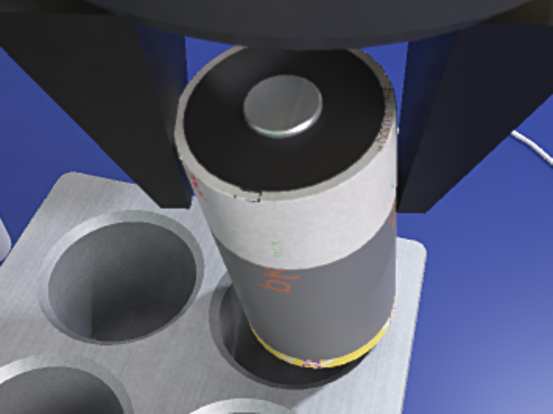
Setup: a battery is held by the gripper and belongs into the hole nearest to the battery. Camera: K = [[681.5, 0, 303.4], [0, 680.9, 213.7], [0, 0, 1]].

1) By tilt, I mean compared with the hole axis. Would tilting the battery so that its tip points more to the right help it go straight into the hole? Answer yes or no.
no
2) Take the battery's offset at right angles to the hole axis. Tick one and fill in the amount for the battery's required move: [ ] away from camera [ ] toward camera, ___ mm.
Toward camera, 2 mm
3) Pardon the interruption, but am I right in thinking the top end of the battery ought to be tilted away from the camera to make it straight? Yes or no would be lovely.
Yes
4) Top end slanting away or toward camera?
toward
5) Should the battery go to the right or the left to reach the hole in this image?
The left
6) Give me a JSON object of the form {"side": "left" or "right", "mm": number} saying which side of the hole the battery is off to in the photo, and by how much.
{"side": "right", "mm": 6}
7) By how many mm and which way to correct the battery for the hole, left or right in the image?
6 mm left
